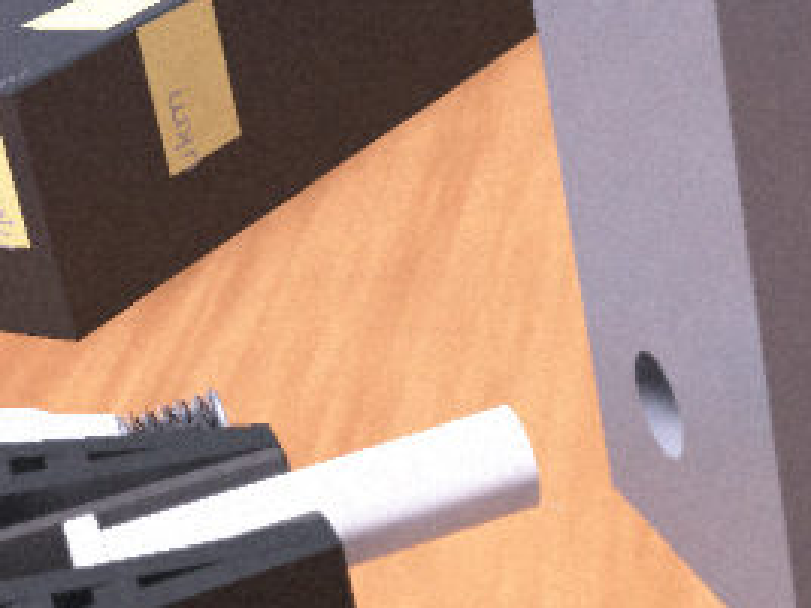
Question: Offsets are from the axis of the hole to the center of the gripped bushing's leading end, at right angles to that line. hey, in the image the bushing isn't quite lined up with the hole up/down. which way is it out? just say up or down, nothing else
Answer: down
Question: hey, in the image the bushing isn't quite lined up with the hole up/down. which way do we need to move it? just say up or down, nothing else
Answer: up
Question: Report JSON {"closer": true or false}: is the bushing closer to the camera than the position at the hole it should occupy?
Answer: {"closer": false}
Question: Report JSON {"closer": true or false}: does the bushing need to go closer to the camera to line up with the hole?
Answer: {"closer": true}
